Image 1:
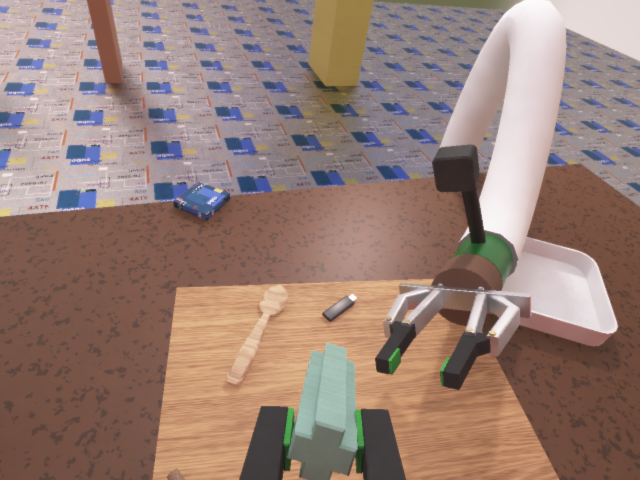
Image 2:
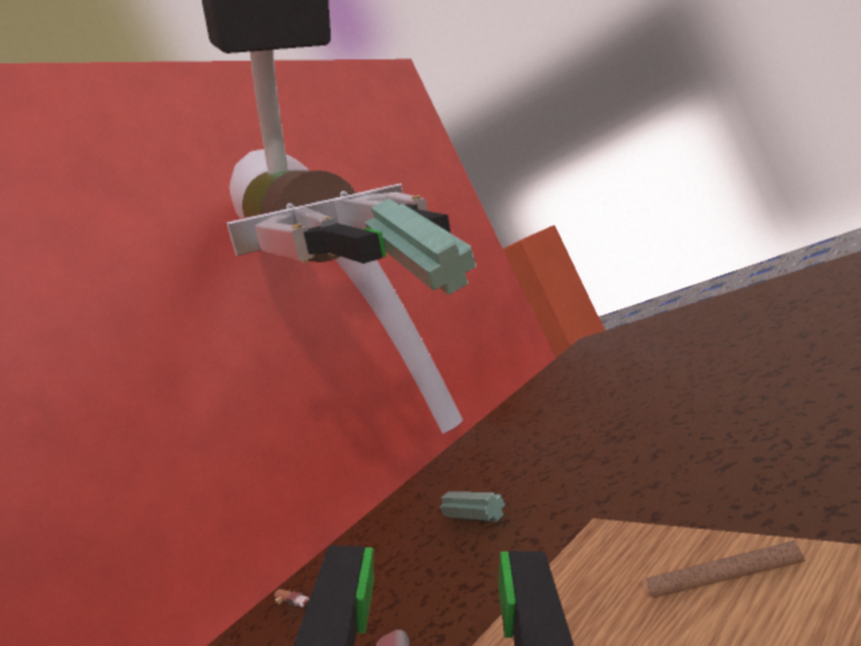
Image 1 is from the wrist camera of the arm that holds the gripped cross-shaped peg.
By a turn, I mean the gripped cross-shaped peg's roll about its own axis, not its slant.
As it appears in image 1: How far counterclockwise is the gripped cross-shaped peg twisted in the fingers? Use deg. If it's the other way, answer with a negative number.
-14
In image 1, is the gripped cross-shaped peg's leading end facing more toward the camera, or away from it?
away
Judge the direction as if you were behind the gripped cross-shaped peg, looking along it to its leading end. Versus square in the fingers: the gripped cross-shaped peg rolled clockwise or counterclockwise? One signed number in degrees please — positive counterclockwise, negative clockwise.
-14
